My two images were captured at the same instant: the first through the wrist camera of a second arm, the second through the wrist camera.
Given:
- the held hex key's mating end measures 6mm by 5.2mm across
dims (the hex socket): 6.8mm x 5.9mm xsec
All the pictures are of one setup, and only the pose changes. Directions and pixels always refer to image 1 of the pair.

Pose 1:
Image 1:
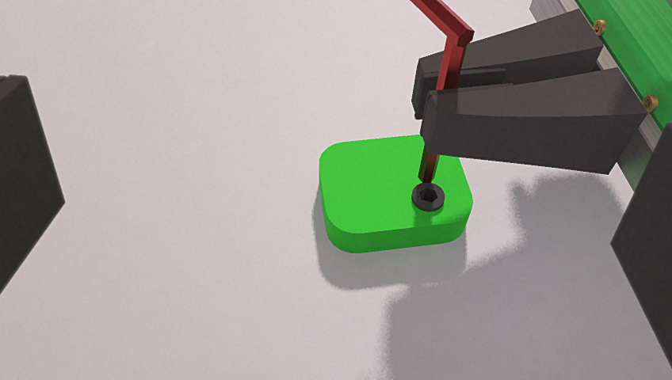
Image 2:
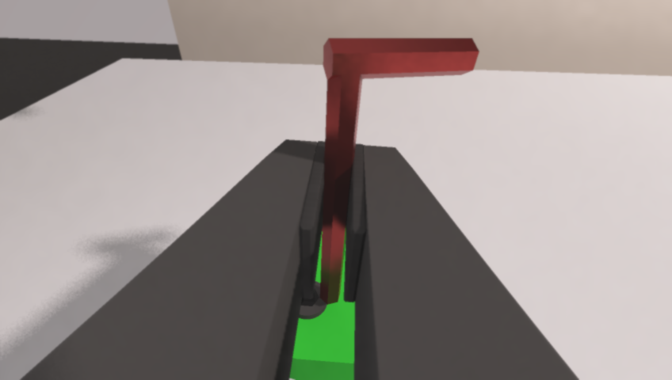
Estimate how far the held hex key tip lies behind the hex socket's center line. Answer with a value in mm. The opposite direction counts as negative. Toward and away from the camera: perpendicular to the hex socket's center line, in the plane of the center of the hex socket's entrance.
6
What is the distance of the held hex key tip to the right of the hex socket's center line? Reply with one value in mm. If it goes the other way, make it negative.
-2
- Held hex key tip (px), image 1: (425, 177)
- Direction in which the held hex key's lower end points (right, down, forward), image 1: [-0.01, 0.60, 0.80]

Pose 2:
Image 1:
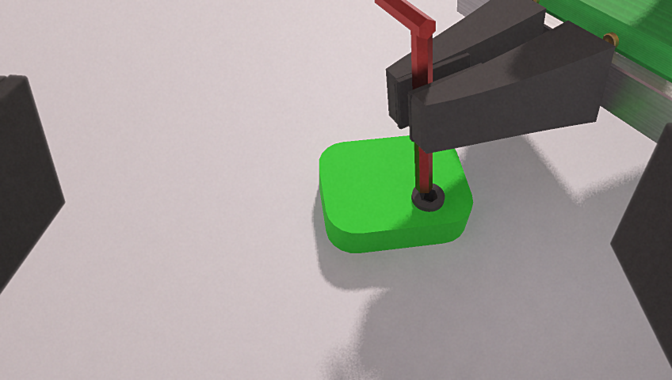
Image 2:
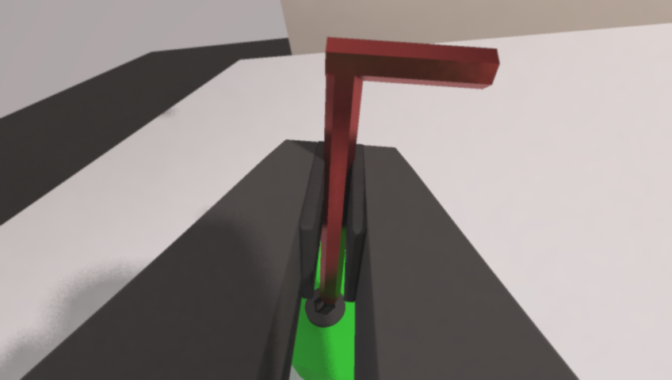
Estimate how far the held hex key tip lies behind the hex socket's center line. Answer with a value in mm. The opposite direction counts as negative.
1
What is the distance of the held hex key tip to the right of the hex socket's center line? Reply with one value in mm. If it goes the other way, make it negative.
-2
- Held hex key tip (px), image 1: (424, 188)
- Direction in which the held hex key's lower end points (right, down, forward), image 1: [0.12, 0.70, 0.70]

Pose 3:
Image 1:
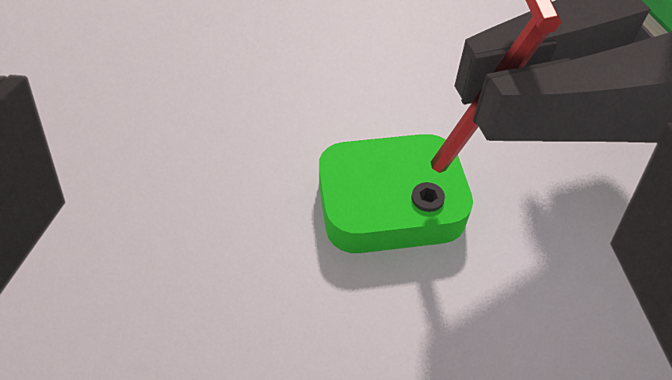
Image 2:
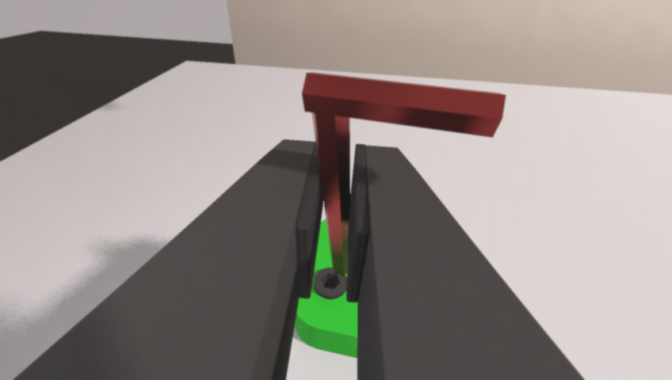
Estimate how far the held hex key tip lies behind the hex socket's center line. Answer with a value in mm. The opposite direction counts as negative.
4
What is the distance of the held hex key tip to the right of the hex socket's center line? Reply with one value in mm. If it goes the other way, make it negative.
1
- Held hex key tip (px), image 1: (437, 166)
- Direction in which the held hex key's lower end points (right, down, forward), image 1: [-0.30, 0.57, 0.76]
